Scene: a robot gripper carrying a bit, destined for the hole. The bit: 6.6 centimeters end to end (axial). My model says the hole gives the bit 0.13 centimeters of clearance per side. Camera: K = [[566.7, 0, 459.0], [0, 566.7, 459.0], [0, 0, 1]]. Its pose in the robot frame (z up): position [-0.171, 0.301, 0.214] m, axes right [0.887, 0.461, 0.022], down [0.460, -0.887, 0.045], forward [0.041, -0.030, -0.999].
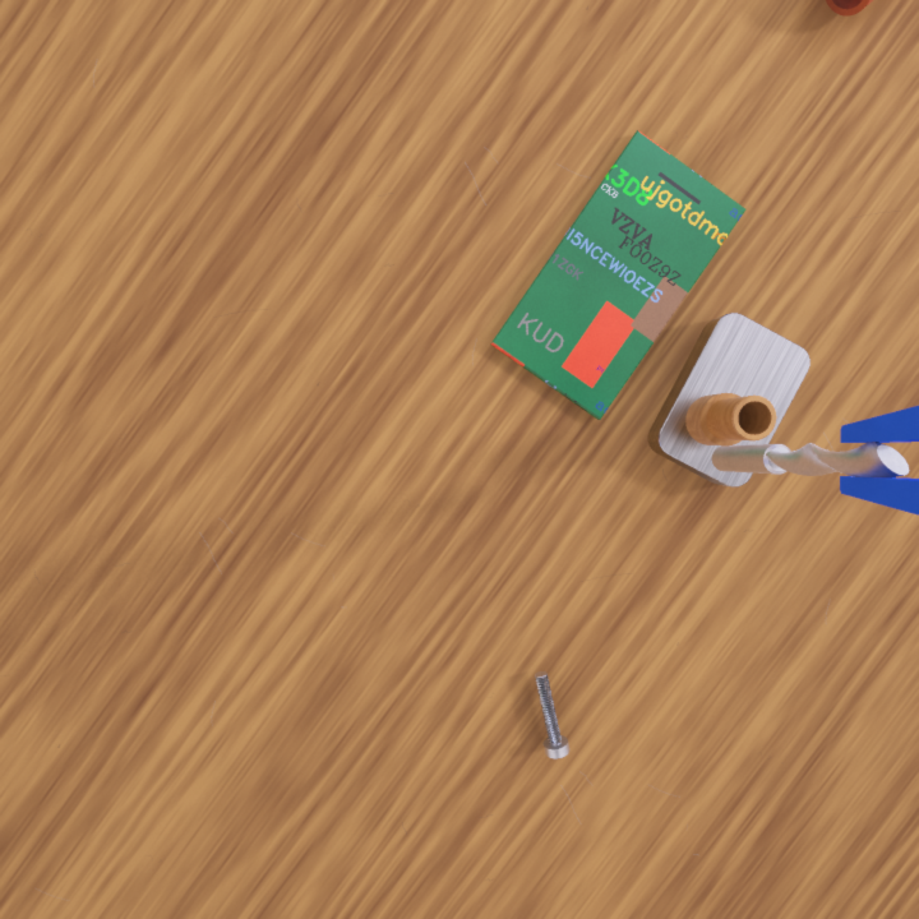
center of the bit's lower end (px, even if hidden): (723, 458)
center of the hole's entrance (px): (754, 418)
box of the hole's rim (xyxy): [738, 401, 771, 434]
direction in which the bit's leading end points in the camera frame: [-0.02, -0.01, 1.00]
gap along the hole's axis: 1.1 mm
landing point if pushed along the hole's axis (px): (721, 458)
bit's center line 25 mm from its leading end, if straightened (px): (769, 462)

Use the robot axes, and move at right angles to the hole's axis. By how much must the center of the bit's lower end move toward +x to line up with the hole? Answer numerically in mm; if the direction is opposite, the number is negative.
3.3

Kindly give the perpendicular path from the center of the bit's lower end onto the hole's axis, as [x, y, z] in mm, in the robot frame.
[3.3, 15.7, 0.0]

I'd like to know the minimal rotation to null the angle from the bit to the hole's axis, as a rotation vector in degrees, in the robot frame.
[2, 1, 0]

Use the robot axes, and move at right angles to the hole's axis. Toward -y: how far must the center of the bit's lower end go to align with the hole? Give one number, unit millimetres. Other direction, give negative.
-15.7

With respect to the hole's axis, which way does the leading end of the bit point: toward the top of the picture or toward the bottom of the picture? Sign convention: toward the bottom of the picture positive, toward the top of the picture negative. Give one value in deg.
2

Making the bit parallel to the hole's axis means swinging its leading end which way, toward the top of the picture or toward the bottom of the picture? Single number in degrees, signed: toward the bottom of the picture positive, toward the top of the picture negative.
-2

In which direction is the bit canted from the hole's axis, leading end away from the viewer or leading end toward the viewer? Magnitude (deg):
0°

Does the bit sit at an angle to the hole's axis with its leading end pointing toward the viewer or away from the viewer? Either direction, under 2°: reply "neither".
neither

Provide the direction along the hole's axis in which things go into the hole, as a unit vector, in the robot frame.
[0.00, 0.00, -1.00]

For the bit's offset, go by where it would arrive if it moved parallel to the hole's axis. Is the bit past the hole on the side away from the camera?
No

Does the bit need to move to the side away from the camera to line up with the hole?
Yes
